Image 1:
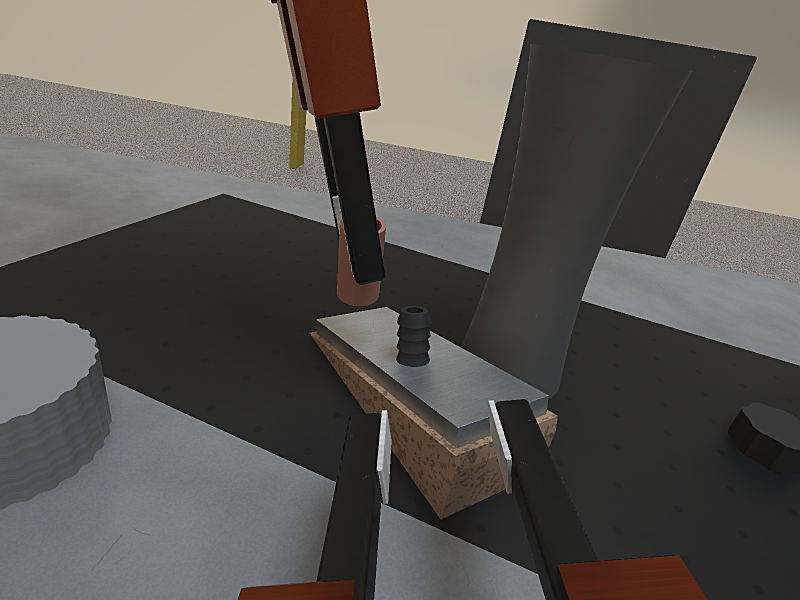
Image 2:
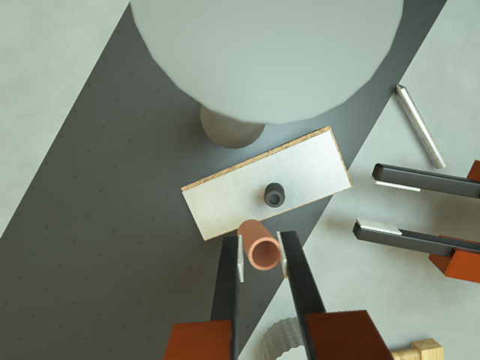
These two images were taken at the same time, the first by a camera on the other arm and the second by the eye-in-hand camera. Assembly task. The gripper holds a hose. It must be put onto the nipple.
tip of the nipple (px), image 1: x=414, y=310
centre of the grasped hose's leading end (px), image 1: x=358, y=294
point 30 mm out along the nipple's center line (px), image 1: x=416, y=233
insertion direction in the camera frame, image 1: [-0.02, 0.95, 0.30]
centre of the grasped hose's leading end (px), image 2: x=250, y=232
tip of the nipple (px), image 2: x=274, y=199
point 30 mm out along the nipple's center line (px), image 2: x=273, y=214
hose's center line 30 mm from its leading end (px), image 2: x=264, y=252
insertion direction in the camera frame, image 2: [0.14, -0.17, 0.97]
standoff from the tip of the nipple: 2.9 mm
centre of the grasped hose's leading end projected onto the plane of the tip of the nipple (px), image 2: x=251, y=230
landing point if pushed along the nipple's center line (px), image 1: x=358, y=300

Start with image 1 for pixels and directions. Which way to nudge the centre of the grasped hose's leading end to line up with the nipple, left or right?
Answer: right

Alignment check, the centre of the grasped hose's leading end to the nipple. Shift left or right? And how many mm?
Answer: right, 22.6 mm

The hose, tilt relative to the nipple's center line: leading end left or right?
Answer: left

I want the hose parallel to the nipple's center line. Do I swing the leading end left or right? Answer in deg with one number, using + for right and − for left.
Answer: 5

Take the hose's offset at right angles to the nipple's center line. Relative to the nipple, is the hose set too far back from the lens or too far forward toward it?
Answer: Too far back from the lens, 11.3 mm.

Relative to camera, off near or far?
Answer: Far

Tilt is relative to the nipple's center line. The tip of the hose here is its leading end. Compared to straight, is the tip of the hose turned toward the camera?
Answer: No

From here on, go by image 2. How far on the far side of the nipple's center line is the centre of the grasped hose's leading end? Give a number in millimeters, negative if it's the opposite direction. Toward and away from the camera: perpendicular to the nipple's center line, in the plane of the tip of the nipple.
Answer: 22.8

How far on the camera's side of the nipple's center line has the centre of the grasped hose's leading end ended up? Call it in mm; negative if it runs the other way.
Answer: -22.8
